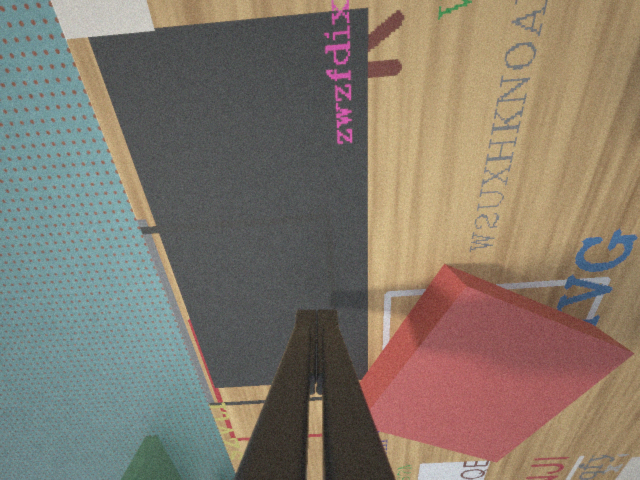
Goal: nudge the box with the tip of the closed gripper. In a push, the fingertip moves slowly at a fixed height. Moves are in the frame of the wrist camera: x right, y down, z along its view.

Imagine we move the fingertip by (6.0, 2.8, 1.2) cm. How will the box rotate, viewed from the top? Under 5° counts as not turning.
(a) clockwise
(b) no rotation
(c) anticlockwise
b
